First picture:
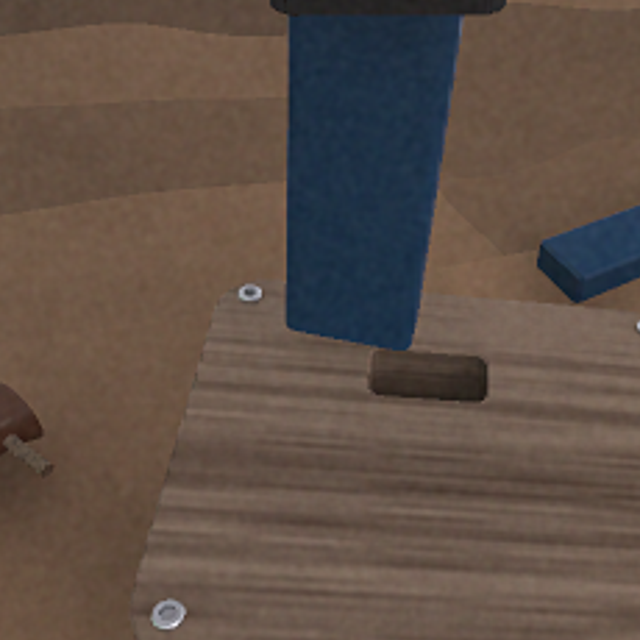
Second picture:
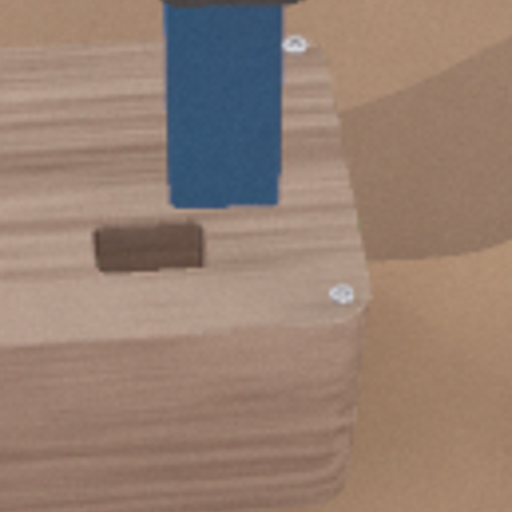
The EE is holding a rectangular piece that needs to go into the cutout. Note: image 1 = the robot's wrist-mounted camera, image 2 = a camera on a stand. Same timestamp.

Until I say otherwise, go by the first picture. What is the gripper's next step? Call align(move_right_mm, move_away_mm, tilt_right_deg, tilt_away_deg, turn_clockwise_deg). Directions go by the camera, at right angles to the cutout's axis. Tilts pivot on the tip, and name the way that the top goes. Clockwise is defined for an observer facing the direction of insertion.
align(12.5, 1.3, -2, 0, -7)
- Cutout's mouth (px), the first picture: (428, 373)
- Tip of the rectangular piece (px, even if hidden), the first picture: (353, 323)
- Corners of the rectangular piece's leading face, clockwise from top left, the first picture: (305, 295), (411, 316), (402, 351), (292, 330)
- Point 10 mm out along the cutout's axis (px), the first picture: (433, 330)
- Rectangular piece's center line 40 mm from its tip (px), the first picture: (372, 89)
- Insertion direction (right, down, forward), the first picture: [-0.14, 0.69, 0.71]
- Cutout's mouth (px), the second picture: (151, 246)
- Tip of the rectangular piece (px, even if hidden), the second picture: (224, 190)
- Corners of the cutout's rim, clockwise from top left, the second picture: (92, 228), (202, 220), (210, 265), (98, 273)
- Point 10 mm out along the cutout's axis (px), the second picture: (152, 207)
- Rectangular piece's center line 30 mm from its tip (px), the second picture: (223, 62)
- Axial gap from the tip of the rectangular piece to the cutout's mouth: 11.4 mm
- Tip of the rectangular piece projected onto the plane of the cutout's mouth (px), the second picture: (221, 235)
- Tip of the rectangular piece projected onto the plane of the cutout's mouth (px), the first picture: (351, 373)
